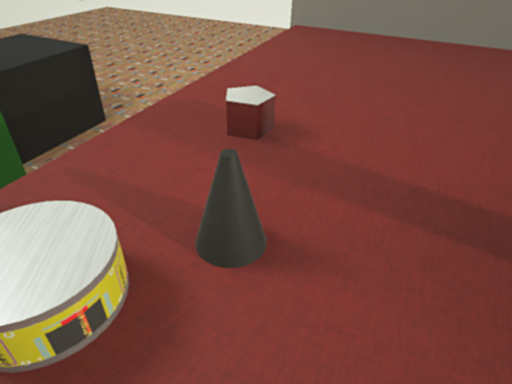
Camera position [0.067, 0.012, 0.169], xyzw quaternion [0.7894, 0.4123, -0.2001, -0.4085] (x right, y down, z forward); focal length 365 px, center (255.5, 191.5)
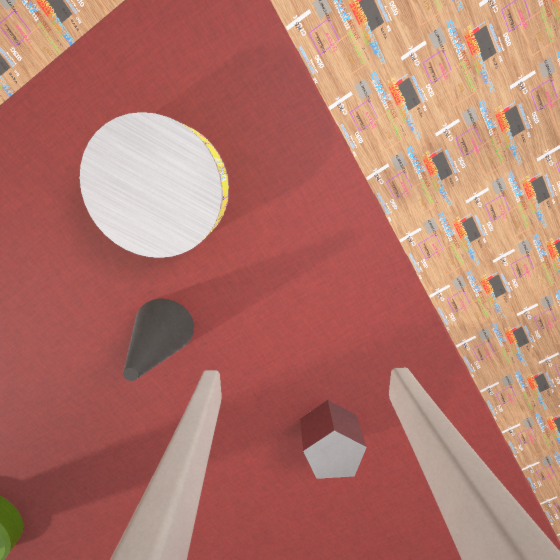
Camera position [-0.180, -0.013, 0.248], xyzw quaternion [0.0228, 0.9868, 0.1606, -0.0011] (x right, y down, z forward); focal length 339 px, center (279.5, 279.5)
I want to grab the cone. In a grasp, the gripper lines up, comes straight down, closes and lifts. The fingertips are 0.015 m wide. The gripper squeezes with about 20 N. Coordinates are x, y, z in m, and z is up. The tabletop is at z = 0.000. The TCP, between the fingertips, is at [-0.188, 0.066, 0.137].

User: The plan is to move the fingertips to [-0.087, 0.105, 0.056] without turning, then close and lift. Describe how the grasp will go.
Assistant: It's held firmly, and lifts cleanly.

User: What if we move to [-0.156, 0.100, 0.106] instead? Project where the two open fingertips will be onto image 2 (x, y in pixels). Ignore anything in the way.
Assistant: [175, 407] and [304, 405]

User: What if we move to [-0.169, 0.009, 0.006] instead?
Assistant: [215, 200] and [308, 199]
